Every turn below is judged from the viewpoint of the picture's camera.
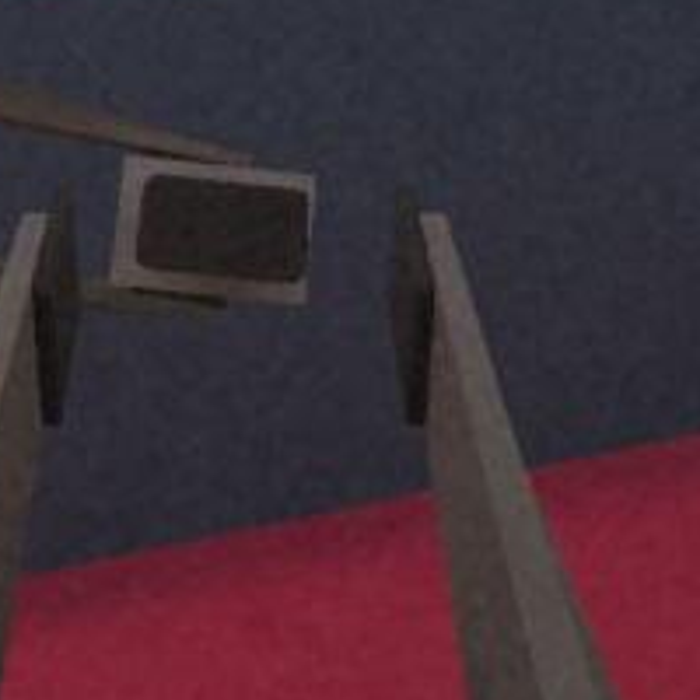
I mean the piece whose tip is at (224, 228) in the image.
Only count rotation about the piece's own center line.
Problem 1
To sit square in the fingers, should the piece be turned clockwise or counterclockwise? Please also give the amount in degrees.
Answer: Clockwise, 5 deg
